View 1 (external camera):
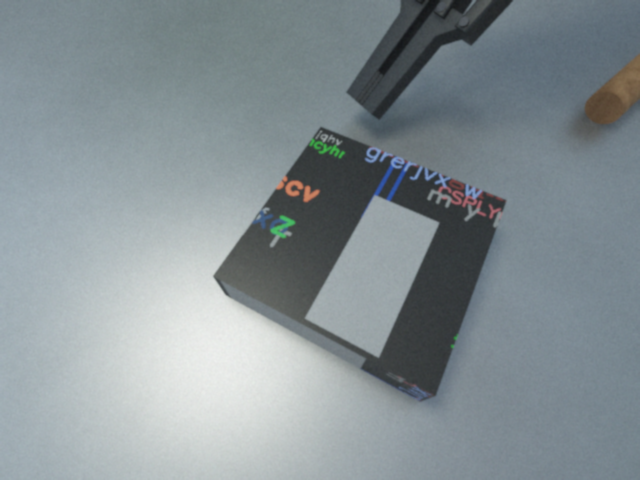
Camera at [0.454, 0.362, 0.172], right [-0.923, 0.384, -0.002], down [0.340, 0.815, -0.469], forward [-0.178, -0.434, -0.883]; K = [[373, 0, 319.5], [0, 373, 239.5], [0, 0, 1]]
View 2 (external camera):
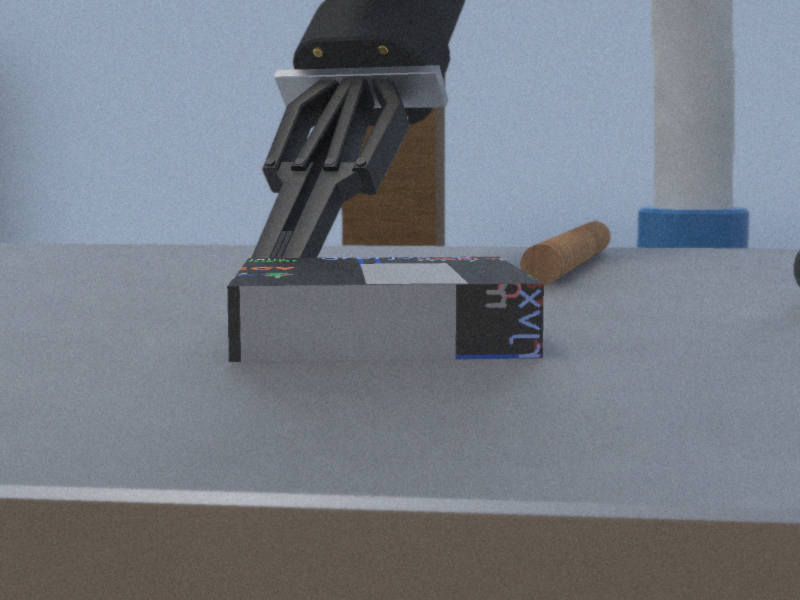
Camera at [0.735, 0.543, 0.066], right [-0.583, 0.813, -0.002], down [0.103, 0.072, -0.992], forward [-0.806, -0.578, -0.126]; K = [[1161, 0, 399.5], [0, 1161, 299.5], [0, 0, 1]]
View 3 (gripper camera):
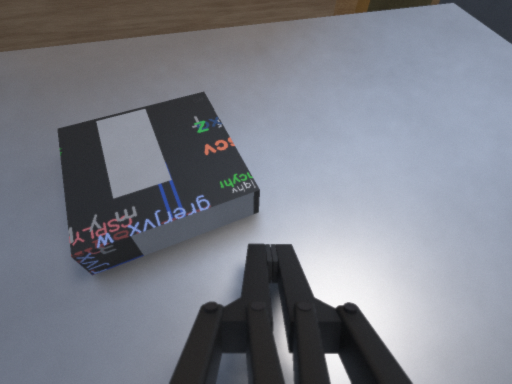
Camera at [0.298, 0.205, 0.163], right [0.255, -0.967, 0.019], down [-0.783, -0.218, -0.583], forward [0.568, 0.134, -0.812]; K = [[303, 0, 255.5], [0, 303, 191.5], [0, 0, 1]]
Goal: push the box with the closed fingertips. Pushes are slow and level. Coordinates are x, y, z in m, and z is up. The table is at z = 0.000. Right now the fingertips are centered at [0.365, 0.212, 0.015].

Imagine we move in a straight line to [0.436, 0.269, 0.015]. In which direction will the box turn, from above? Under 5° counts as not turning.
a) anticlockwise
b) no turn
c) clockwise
a
